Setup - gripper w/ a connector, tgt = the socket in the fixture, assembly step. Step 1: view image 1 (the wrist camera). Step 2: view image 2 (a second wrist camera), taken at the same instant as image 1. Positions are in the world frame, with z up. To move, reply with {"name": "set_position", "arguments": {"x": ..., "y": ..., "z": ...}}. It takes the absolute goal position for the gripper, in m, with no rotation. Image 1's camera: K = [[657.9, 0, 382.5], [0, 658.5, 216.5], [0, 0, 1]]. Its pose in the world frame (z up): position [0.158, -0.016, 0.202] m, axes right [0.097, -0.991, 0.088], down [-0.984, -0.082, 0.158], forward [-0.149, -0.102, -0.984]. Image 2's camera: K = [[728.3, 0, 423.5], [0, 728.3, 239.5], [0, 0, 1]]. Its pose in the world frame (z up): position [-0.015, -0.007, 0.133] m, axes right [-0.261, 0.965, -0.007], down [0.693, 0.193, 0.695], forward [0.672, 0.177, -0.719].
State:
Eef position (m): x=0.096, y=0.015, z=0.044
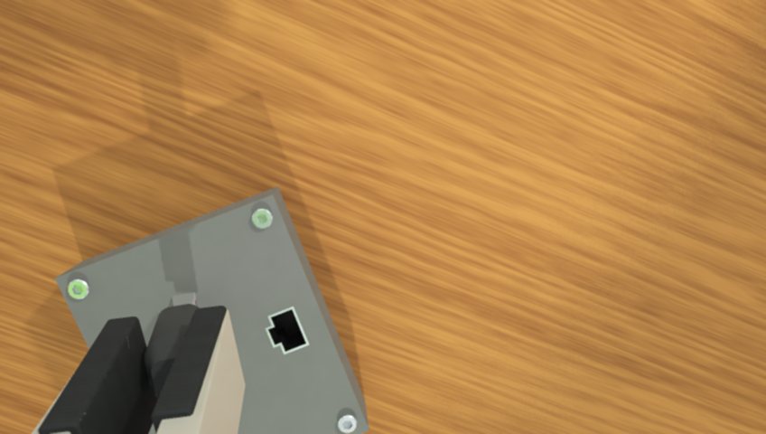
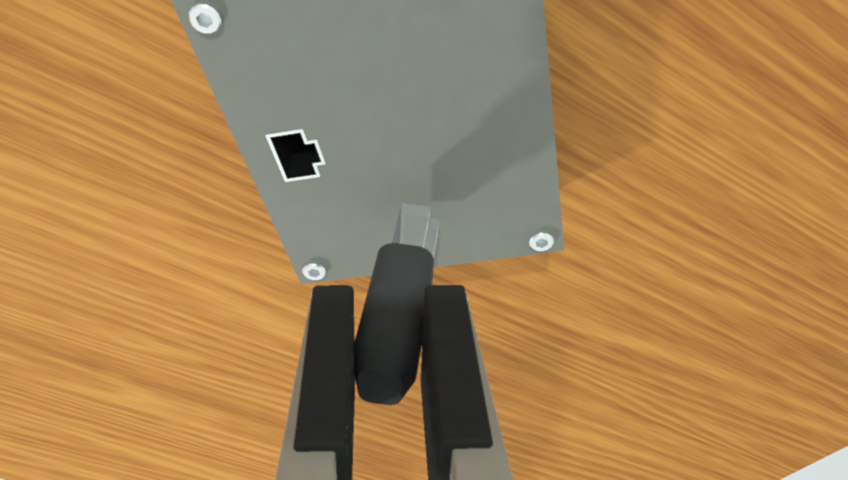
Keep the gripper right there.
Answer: {"name": "set_position", "arguments": {"x": 0.096, "y": 0.015, "z": 0.044}}
